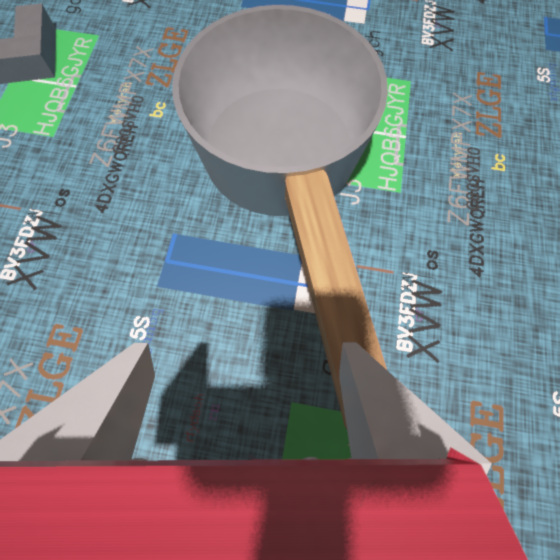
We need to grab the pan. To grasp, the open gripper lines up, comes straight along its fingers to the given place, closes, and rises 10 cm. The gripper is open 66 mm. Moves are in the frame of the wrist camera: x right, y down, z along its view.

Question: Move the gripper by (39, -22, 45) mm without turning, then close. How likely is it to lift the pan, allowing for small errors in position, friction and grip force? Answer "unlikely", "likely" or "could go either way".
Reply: could go either way

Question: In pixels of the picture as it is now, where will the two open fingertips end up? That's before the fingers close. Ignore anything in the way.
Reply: (267, 293) and (410, 293)

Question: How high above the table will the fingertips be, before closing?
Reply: 53 mm

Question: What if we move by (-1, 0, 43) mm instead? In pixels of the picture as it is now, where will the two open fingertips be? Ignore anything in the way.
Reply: (180, 340) and (324, 340)

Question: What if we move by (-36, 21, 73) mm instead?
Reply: (128, 371) and (252, 371)

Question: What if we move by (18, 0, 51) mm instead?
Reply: (224, 338) and (362, 337)

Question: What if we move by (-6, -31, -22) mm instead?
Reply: (106, 270) and (331, 270)
